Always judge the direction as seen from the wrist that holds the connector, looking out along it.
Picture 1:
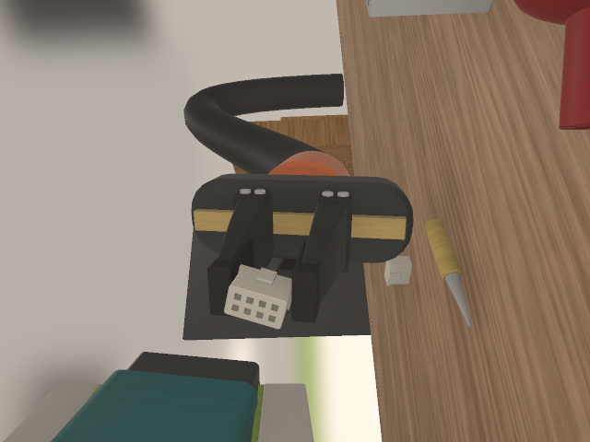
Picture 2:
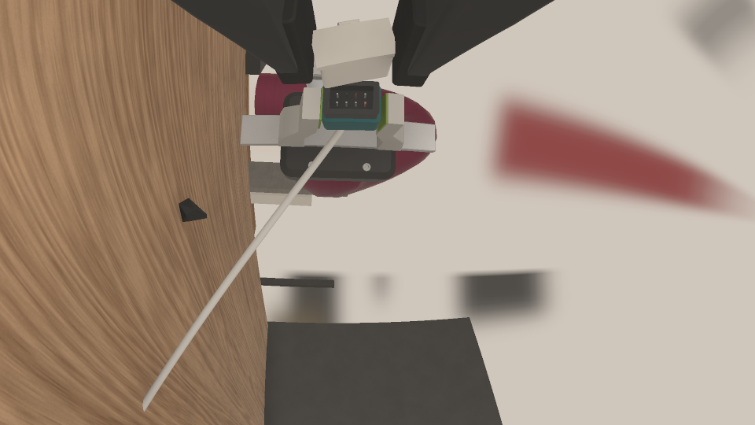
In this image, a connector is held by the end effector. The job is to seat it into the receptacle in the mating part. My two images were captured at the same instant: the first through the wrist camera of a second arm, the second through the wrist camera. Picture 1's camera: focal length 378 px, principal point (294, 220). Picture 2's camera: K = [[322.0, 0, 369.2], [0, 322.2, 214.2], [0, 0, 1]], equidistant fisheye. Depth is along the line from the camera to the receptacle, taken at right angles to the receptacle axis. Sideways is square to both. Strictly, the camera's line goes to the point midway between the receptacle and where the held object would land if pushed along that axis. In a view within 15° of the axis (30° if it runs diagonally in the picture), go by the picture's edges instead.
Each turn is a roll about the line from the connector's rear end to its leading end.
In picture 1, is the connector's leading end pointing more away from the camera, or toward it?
toward

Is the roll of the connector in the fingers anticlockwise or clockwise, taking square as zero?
anticlockwise
